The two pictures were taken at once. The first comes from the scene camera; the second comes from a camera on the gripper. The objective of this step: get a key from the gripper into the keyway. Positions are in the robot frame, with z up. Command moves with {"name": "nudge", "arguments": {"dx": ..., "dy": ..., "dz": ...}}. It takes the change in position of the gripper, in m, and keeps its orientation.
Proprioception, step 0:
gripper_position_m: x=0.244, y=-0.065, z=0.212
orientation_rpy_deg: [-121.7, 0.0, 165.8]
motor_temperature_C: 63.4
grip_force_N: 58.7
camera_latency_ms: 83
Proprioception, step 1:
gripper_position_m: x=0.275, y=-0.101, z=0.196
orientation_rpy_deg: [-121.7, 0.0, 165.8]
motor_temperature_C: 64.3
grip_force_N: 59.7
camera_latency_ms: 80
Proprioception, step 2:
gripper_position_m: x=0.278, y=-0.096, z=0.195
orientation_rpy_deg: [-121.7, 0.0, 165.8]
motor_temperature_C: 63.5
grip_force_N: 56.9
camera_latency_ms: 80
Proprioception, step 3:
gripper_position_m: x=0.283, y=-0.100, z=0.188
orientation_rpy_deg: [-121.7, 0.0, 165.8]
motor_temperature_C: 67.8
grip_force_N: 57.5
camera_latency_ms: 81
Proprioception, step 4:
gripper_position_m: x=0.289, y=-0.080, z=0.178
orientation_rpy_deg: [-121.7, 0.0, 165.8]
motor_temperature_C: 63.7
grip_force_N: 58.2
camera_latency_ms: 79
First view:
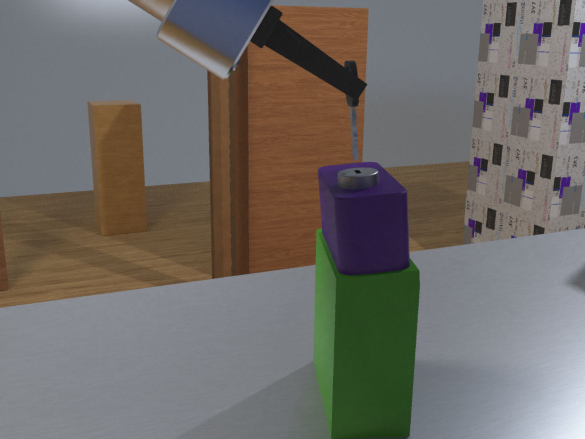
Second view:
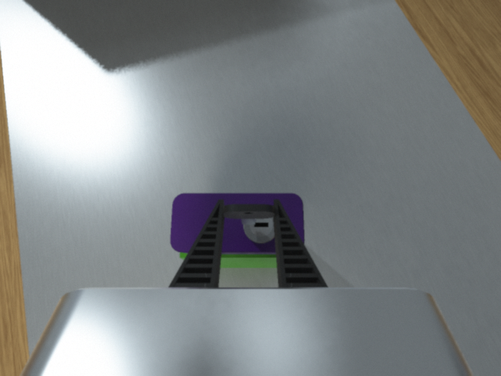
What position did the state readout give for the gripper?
x=0.289, y=-0.080, z=0.178
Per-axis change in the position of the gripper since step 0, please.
x=0.045, y=-0.015, z=-0.034
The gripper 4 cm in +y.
{"name": "nudge", "arguments": {"dx": 0.000, "dy": 0.040, "dz": 0.000}}
